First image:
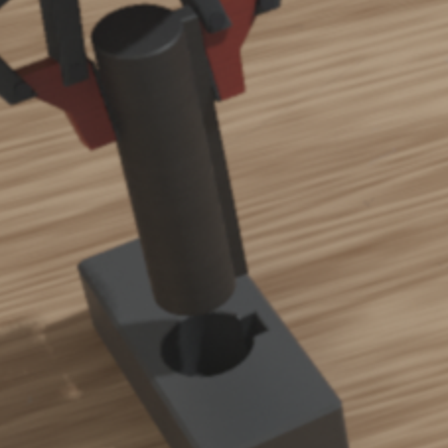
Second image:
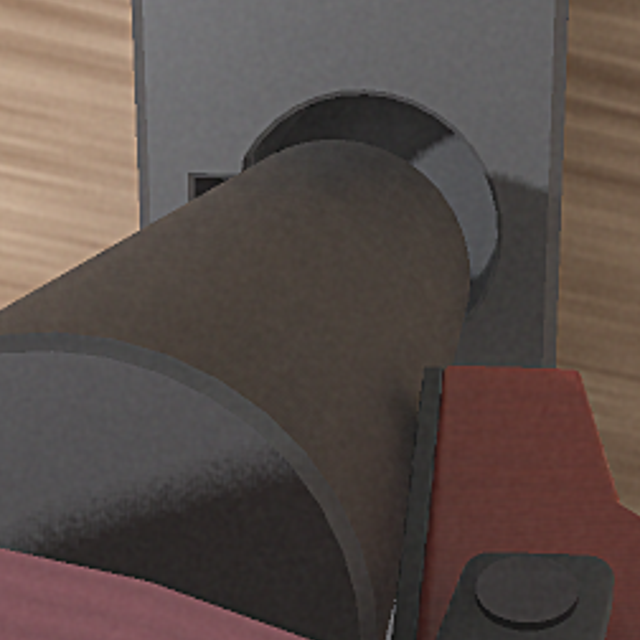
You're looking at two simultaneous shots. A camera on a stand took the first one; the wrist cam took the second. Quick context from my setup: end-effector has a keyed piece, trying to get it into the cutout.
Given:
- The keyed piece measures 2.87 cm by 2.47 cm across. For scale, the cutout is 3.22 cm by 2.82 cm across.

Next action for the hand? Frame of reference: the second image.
It's lined up and straight, so push it straight in.

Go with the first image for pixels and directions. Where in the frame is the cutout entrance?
(207, 343)

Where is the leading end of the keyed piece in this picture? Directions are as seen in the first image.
(194, 288)

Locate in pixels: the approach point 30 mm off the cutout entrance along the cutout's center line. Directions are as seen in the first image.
(191, 271)

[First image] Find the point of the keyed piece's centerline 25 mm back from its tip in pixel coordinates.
(180, 226)

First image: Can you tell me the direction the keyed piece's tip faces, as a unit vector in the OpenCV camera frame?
[0.04, 0.72, 0.69]

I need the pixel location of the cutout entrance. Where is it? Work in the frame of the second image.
(364, 231)

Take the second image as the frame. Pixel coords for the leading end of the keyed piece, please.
(339, 273)

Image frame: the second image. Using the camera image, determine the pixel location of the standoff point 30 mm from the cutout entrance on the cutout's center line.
(331, 275)

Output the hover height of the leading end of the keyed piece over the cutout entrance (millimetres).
22

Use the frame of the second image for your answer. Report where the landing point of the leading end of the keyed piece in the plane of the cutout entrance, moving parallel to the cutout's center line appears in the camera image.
(362, 241)

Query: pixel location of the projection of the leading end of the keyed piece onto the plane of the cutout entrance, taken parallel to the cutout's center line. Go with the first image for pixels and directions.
(206, 340)
